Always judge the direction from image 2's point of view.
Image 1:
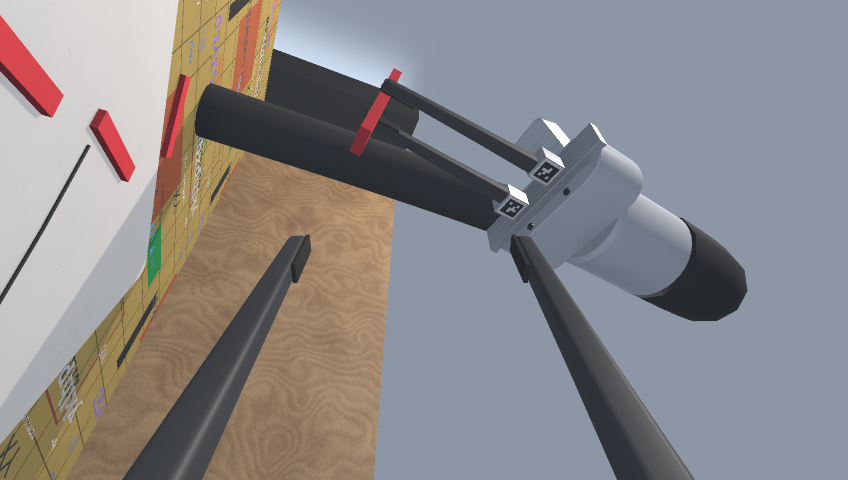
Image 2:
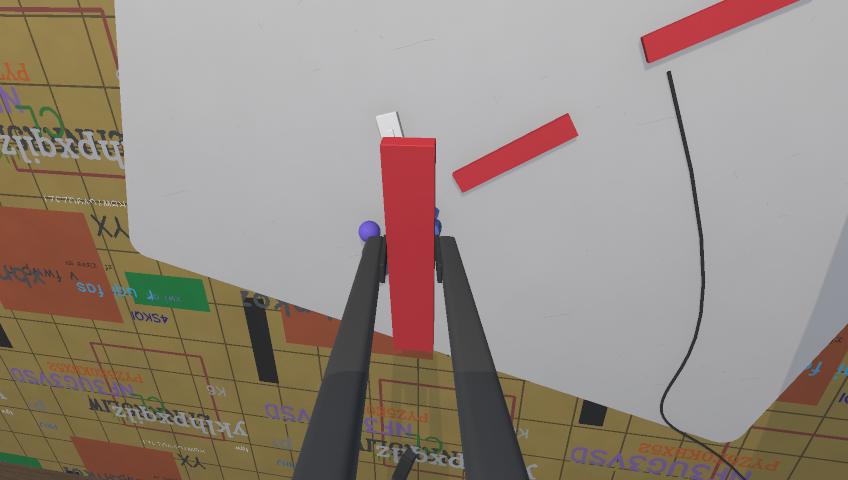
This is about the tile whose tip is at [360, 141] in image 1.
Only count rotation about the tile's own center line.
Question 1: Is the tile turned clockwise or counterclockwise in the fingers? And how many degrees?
Clockwise, 6°
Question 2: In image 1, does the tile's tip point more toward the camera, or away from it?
Toward
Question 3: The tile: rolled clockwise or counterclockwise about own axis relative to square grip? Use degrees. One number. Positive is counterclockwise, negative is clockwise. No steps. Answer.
-6
